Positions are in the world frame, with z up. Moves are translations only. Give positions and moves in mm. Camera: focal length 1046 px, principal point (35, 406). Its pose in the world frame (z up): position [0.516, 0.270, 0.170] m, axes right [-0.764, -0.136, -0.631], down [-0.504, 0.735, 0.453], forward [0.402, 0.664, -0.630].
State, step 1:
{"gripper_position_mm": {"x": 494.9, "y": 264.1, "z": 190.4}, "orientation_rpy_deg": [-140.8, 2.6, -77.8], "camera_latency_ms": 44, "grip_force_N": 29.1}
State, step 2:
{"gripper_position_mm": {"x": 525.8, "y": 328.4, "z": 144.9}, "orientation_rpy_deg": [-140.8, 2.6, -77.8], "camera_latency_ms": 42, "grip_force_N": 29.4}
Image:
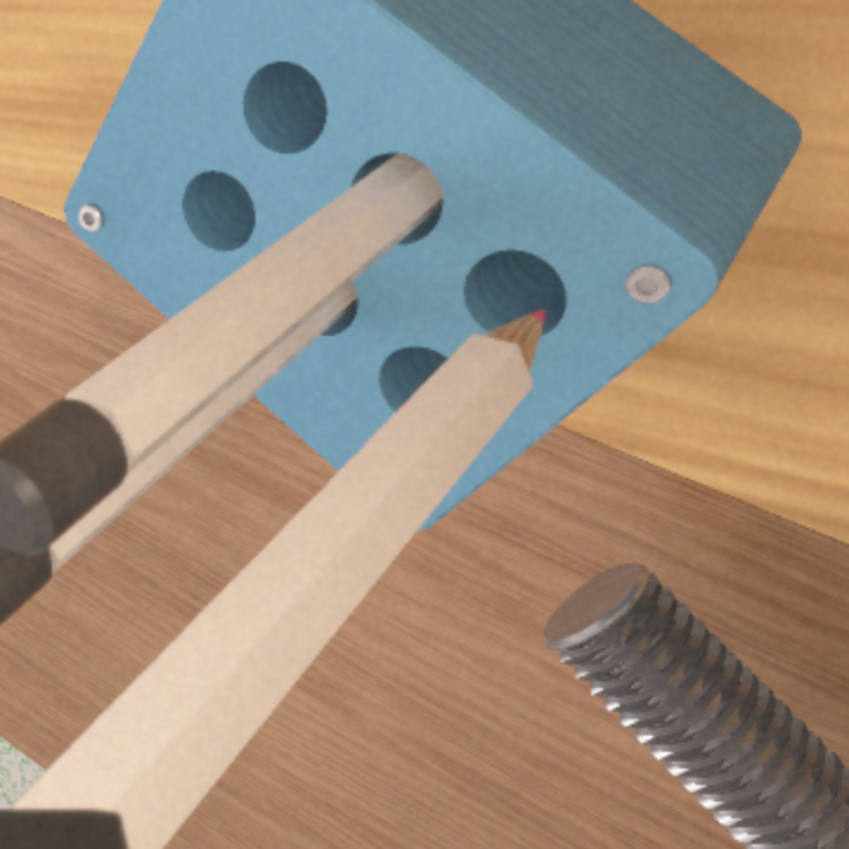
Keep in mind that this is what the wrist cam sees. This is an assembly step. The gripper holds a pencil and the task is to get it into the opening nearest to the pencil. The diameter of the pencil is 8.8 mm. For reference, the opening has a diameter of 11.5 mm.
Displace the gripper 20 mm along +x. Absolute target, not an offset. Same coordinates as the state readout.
{"x": 545.8, "y": 328.4, "z": 144.9}

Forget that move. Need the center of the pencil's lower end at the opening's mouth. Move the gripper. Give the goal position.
{"x": 529.5, "y": 329.2, "z": 142.8}
